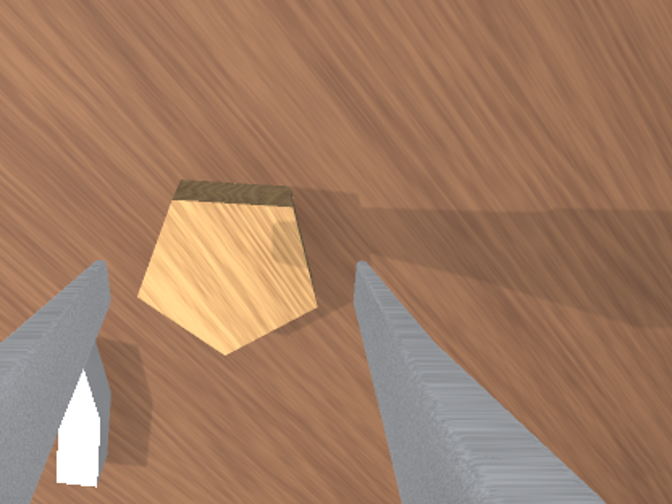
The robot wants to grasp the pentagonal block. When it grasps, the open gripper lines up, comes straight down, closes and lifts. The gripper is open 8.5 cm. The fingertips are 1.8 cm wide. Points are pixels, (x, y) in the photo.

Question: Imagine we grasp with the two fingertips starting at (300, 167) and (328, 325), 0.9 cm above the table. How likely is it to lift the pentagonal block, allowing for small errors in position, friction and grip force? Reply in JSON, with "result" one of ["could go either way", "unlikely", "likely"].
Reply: {"result": "could go either way"}
